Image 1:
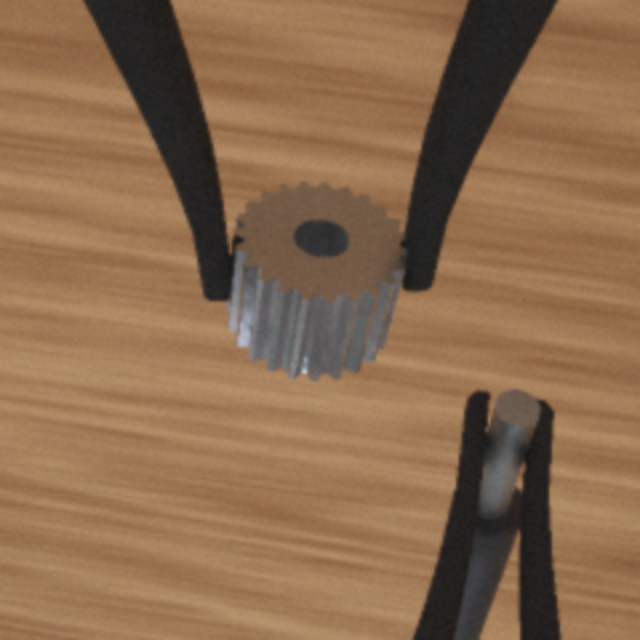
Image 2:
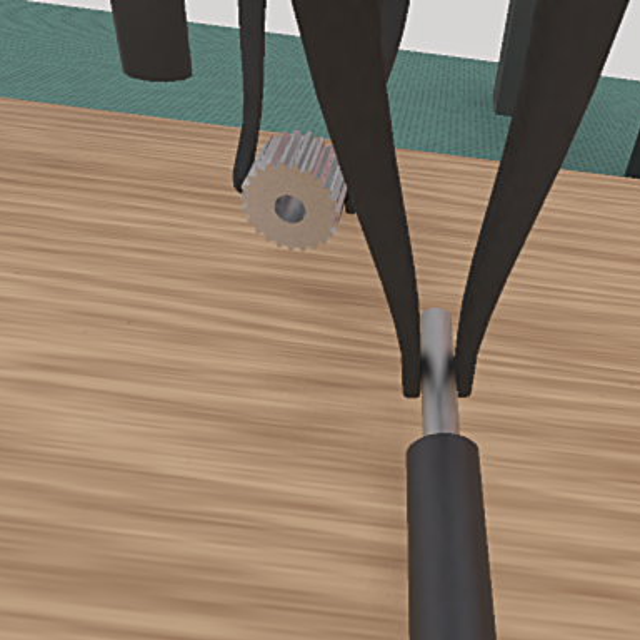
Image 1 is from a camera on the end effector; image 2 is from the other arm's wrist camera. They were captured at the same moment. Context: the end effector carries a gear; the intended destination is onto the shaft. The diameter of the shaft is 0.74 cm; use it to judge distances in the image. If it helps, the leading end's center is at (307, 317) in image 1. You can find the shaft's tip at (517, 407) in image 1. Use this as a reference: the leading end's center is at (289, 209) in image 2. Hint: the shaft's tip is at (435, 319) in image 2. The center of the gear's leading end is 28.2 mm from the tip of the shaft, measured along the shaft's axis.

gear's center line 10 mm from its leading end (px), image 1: (316, 269)
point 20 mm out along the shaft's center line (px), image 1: (538, 337)
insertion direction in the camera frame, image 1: [0.05, 0.63, 0.77]
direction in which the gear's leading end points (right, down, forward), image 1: [-0.08, 0.69, 0.72]
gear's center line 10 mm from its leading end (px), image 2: (298, 187)
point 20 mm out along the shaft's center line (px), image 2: (431, 258)
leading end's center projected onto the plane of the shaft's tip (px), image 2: (277, 293)
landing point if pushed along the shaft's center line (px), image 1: (308, 419)

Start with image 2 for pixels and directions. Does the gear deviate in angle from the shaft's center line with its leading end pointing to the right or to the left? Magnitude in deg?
left, 7 degrees

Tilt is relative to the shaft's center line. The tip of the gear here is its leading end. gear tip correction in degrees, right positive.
7

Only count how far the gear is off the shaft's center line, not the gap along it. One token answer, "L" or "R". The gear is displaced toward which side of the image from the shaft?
L

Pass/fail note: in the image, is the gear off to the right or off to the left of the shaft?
Off to the left

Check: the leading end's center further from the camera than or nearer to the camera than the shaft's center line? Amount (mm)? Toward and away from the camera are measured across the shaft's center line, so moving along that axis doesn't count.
nearer, 5.3 mm

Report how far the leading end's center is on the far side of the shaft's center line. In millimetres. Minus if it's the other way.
-5.3

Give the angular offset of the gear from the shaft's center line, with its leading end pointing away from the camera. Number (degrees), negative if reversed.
-6

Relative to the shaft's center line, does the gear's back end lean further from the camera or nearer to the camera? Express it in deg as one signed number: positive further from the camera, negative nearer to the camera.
6

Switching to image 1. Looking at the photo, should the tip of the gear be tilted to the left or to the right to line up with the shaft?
To the right.

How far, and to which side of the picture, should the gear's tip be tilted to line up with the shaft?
6° to the right
